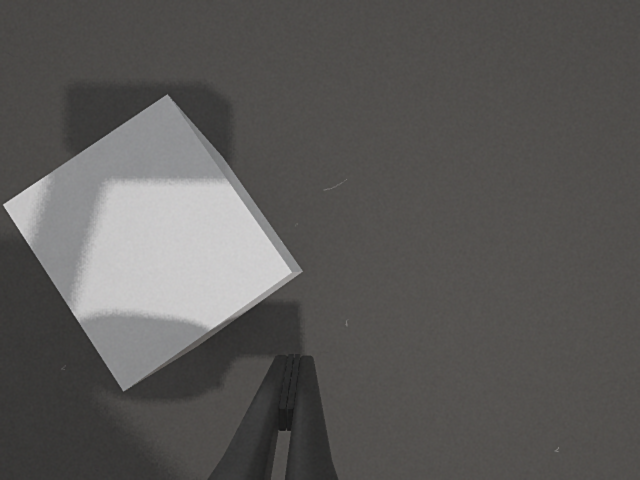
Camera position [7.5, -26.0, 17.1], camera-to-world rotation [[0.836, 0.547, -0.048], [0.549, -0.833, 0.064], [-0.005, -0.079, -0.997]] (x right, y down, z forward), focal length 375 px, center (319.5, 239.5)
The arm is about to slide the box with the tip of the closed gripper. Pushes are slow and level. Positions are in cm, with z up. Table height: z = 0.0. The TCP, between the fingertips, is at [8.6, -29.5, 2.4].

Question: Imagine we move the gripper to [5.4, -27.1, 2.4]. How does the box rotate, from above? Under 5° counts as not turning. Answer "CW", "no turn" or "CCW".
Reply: CCW
